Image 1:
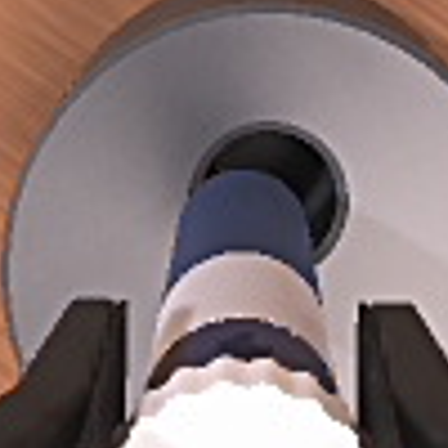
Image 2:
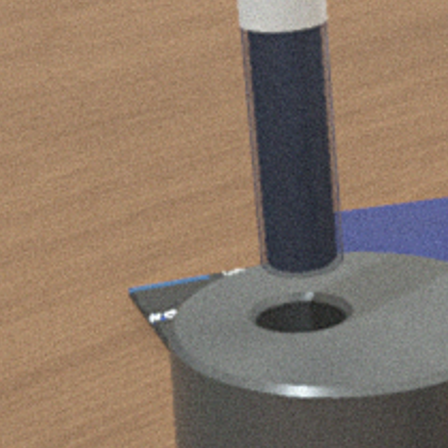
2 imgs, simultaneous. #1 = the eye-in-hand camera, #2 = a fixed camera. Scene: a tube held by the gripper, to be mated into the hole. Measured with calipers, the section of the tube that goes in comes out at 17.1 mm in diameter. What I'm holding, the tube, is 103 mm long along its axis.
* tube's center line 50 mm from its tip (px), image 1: (241, 335)
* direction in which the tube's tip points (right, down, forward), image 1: [-0.01, 0.03, 1.00]
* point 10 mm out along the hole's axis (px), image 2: (298, 267)
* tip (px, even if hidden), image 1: (242, 234)
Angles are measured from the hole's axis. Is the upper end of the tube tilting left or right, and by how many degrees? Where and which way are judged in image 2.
Left, 2 degrees
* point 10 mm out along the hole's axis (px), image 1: (269, 218)
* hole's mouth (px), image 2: (300, 312)
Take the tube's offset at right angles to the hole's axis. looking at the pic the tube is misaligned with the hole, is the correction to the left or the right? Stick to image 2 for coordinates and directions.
to the left
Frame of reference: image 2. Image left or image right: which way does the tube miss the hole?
Image right
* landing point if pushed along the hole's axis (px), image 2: (304, 318)
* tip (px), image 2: (302, 264)
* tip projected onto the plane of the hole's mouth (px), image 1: (243, 213)
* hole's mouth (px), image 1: (268, 201)
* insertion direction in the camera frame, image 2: [0.02, 0.96, 0.29]
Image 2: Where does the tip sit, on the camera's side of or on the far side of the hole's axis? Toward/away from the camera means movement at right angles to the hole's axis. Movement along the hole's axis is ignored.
camera's side
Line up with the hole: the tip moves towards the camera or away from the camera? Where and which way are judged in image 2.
away
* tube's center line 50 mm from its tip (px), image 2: (283, 27)
